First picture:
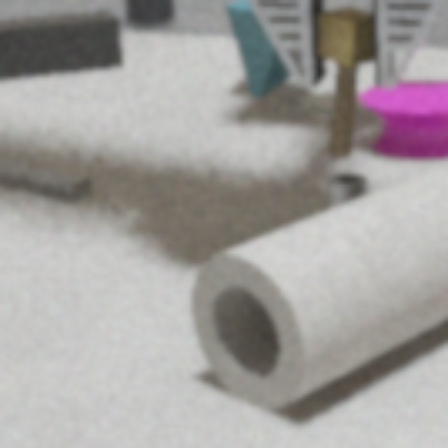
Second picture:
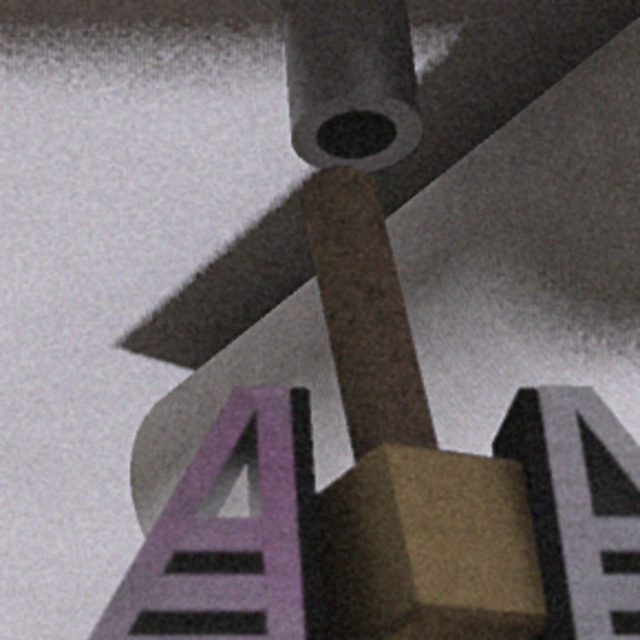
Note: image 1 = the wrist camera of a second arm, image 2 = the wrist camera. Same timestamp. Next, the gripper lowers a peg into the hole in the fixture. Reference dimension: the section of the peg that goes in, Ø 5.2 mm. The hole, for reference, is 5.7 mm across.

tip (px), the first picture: (340, 156)
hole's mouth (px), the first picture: (347, 179)
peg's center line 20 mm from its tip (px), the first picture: (347, 71)
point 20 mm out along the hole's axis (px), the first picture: (345, 94)
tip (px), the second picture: (335, 180)
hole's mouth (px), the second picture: (356, 135)
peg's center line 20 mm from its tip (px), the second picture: (393, 443)
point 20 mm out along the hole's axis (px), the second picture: (381, 384)
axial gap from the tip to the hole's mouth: 4.9 mm
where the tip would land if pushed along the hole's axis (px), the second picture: (330, 123)
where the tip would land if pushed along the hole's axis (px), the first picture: (340, 176)

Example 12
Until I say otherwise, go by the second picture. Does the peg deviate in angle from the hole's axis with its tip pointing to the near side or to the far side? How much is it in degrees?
1° to the near side

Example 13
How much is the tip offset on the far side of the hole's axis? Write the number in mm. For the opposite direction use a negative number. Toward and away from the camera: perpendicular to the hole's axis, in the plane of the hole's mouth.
-1.7

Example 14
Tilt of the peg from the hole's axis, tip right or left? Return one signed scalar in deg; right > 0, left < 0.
-6

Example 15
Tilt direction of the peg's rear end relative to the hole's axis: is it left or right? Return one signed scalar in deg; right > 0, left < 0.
6

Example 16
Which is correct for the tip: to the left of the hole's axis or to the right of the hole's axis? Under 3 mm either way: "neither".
neither

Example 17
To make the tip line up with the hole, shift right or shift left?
right
